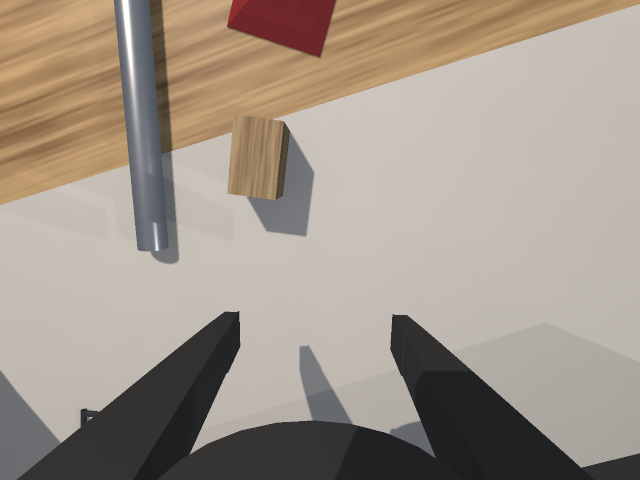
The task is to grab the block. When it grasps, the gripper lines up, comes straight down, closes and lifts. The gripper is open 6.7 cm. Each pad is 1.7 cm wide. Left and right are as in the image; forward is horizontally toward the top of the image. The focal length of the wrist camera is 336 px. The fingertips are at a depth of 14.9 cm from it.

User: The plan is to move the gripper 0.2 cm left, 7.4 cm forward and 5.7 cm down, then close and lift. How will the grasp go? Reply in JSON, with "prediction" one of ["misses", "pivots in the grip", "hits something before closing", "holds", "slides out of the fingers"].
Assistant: {"prediction": "hits something before closing"}

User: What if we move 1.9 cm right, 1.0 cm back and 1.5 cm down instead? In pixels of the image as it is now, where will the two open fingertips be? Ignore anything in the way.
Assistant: [286, 333] and [421, 335]

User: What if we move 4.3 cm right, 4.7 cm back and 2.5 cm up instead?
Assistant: [338, 467] and [507, 470]

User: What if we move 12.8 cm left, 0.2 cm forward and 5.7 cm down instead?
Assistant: [50, 283] and [161, 285]

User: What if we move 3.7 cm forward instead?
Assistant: [236, 247] and [394, 250]

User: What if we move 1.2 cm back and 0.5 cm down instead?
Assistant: [243, 348] and [387, 350]

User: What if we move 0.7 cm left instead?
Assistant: [225, 328] and [376, 331]
